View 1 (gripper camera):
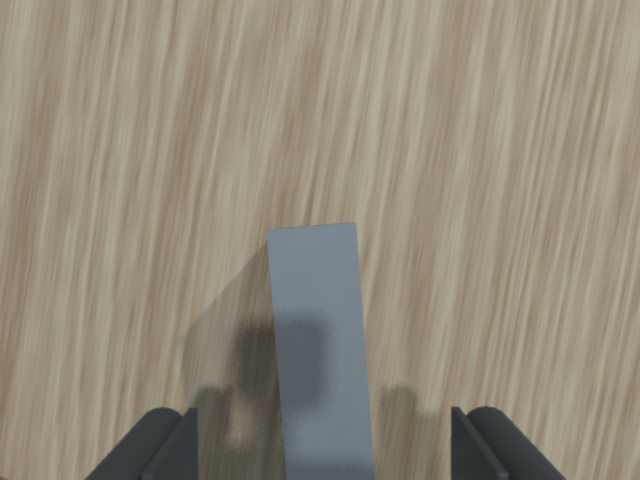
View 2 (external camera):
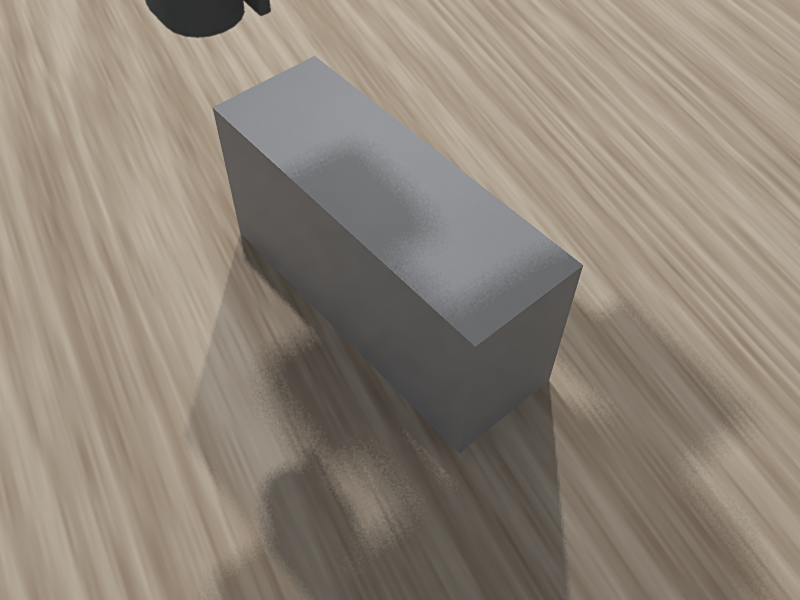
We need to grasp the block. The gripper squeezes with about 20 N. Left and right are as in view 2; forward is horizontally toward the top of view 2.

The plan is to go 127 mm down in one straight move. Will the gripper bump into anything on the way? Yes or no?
Yes
